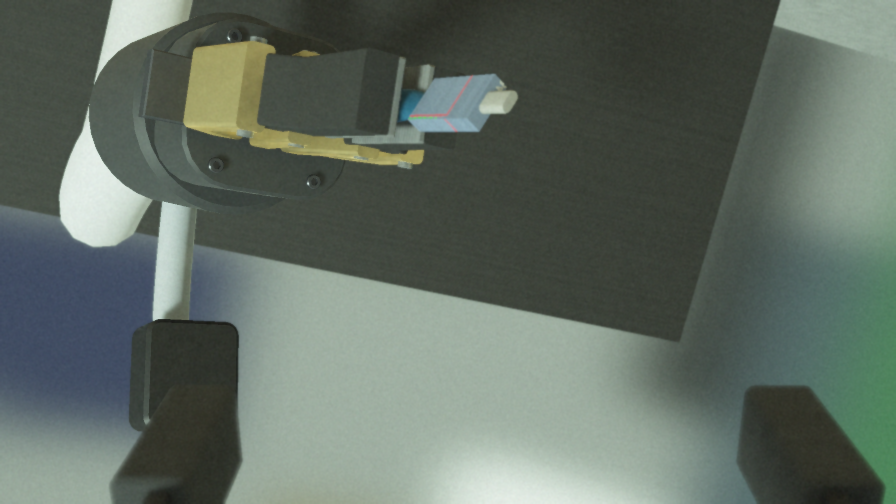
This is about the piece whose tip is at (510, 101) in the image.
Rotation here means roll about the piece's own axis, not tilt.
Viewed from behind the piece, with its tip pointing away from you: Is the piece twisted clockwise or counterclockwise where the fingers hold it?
Counterclockwise

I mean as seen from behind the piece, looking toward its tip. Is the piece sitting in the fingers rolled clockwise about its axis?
No

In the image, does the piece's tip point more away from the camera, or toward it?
Toward
